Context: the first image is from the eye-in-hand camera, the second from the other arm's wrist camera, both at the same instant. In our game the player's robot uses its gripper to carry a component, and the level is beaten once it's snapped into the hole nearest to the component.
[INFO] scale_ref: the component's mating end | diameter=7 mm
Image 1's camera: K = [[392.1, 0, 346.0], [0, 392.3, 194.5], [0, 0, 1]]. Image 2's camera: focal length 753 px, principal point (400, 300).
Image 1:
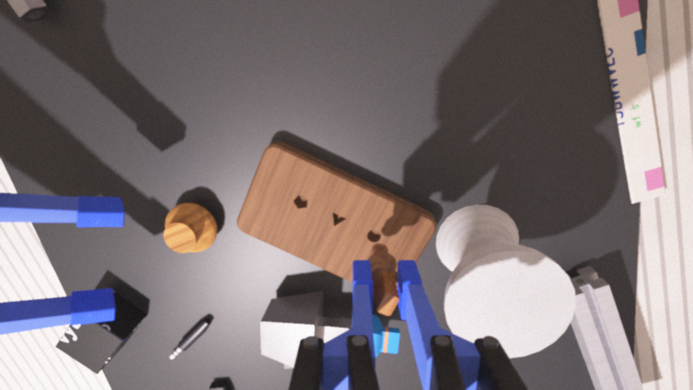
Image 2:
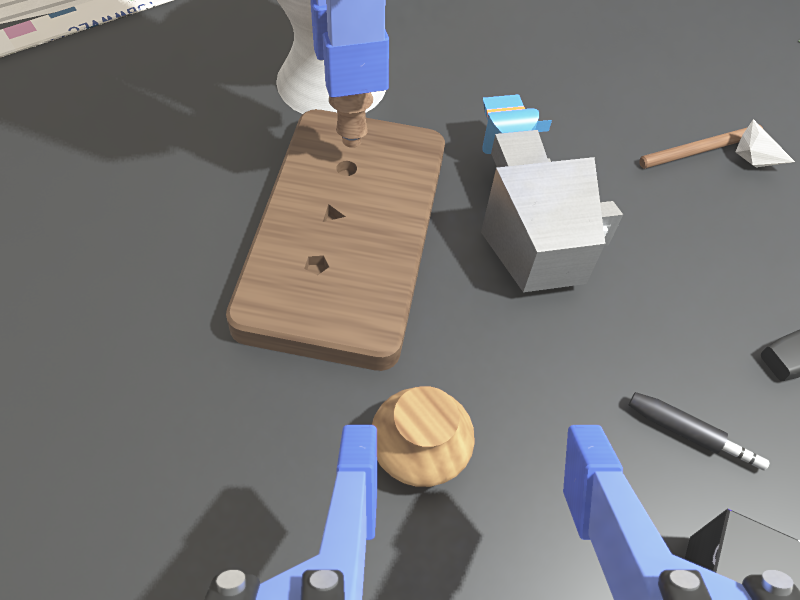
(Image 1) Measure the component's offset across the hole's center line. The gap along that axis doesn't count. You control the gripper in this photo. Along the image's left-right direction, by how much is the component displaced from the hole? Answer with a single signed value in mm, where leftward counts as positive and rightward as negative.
-2.8 mm
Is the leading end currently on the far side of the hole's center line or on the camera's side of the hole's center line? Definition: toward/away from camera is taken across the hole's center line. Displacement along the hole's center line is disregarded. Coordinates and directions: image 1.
far side
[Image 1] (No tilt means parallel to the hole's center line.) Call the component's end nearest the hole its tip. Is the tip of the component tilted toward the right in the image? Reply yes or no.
no
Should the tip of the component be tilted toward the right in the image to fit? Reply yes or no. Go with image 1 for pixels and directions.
yes
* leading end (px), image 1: (378, 249)
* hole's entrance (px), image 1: (373, 236)
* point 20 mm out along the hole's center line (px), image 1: (372, 253)
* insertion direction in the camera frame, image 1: [0.10, -0.33, 0.94]
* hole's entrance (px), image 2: (346, 168)
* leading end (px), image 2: (352, 141)
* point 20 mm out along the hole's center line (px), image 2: (346, 127)
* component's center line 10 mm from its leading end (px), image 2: (351, 118)
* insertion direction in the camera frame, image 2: [-0.06, 0.55, 0.83]
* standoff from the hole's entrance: 10.3 mm
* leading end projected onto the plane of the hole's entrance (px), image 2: (352, 161)
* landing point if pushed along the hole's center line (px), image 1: (378, 240)
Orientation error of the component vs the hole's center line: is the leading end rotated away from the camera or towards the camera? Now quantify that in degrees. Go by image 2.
5° towards
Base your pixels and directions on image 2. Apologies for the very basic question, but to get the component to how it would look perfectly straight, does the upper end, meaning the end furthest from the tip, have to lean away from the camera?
No
